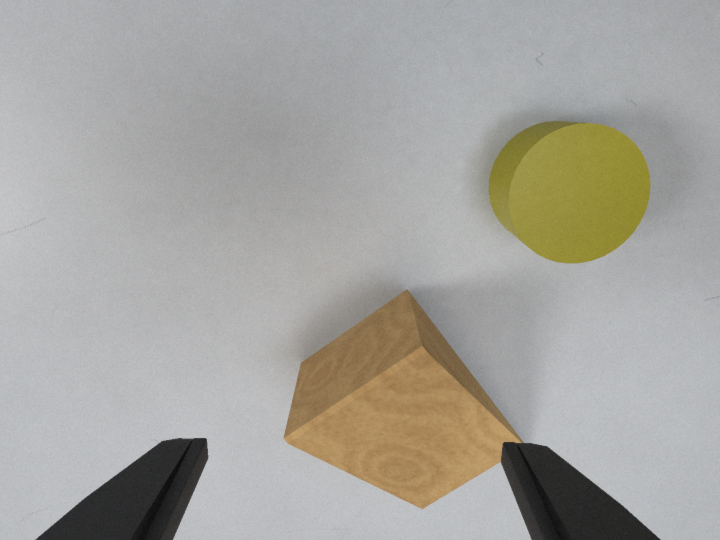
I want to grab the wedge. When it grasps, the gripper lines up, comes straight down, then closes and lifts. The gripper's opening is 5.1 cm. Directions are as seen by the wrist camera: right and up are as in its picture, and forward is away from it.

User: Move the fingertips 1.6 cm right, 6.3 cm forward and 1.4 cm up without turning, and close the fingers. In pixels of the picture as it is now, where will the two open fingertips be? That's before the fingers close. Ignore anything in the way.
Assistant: (324, 329) and (500, 332)

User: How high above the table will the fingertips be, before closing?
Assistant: 2.8 cm

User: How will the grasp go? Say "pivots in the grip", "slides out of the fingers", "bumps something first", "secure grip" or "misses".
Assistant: slides out of the fingers
